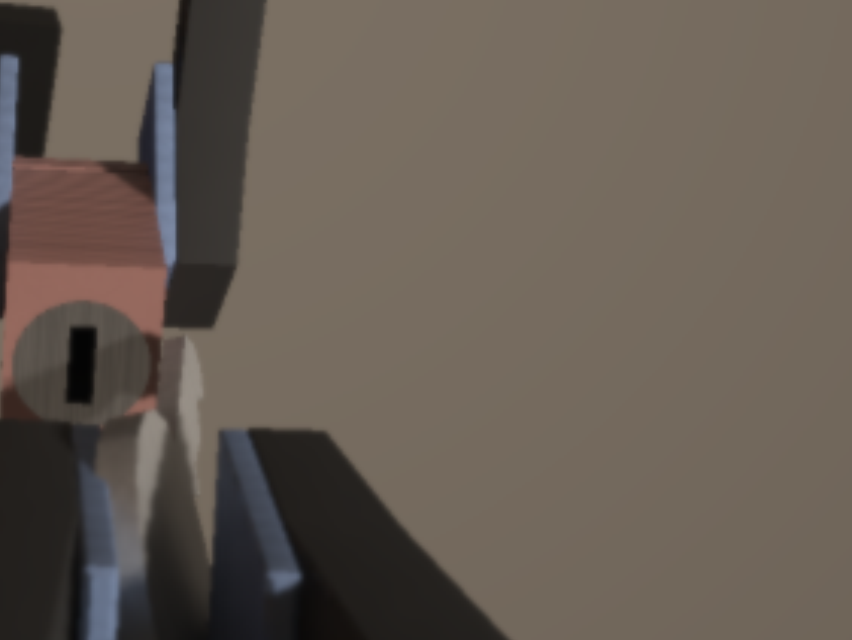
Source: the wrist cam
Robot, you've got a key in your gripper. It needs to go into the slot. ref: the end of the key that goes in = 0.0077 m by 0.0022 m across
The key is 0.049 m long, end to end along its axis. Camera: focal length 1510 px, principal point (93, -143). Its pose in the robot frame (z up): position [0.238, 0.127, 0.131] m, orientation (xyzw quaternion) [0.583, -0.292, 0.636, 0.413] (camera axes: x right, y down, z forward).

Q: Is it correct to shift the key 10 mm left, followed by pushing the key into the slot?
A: Not yet. Swing the key's back end 7.9 degrees right, pivoting on its leading end. Turn it 19.0 degrees clockwise, as seen from its back end. Then make that move, and slide it straight in.

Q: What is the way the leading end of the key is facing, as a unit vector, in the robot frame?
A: [0.64, -0.73, 0.23]

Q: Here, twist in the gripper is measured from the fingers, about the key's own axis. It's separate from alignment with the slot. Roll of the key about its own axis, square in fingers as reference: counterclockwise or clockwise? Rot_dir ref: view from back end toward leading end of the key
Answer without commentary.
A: Counterclockwise

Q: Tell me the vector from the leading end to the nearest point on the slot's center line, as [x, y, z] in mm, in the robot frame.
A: [-1.3, -2.4, -10.0]

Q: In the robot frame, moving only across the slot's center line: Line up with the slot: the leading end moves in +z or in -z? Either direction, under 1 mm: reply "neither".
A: -z

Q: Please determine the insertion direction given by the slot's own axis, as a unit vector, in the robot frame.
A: [0.65, -0.76, 0.09]

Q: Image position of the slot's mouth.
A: (81, 365)

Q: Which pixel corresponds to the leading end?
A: (186, 358)

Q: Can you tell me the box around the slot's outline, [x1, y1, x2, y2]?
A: [64, 325, 97, 404]

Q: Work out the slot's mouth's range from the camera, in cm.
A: 15.7 cm

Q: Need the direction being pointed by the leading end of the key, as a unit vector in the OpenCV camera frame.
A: [0.11, -0.17, 0.98]

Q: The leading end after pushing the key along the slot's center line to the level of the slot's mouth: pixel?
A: (185, 352)

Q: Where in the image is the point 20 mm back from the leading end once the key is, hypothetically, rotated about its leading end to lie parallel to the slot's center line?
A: (208, 477)
